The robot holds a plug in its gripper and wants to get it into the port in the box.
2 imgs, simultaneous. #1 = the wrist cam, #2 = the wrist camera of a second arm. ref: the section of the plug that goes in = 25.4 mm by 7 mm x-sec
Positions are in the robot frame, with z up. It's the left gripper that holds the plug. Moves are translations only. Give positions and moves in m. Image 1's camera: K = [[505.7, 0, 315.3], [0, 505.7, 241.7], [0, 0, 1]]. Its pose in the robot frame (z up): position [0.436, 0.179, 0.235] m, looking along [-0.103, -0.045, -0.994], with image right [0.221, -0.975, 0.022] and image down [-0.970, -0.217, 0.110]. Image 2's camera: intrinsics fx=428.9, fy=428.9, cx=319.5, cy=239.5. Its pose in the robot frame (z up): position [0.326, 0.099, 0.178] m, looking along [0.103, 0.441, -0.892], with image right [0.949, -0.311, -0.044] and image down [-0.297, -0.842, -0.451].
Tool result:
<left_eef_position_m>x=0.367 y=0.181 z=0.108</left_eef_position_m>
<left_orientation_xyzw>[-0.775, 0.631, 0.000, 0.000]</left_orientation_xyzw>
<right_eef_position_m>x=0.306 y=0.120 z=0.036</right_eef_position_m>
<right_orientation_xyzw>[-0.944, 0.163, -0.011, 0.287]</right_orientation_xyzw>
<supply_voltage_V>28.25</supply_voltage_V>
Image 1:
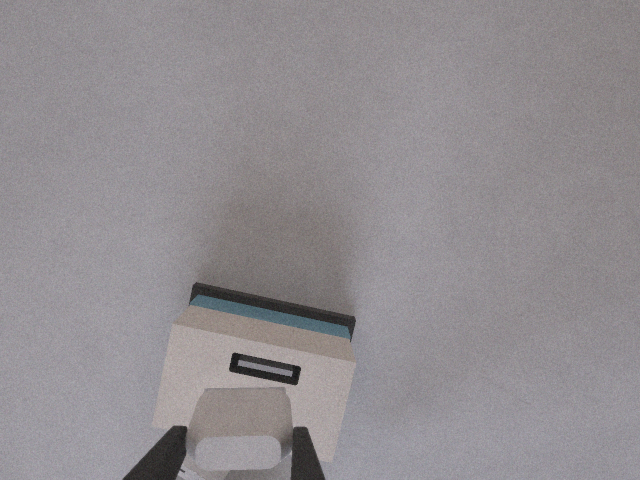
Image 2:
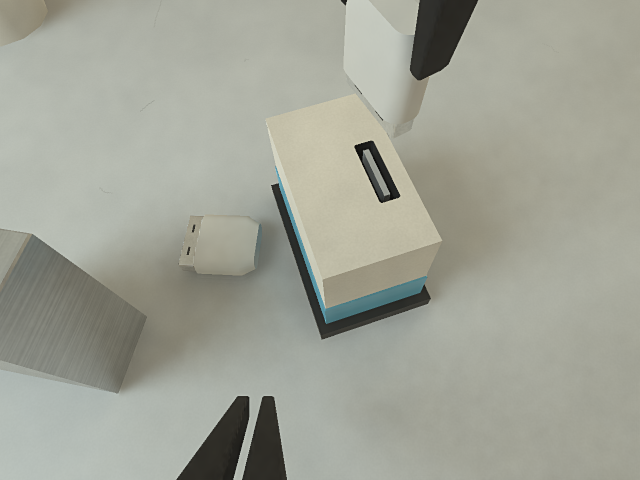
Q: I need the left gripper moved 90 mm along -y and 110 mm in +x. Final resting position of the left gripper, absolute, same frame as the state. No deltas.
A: x=0.477 y=0.091 z=0.108
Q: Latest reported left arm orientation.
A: [-0.775, 0.631, 0.000, 0.000]
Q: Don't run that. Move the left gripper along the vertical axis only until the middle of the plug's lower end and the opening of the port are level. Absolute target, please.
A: x=0.367 y=0.181 z=0.081
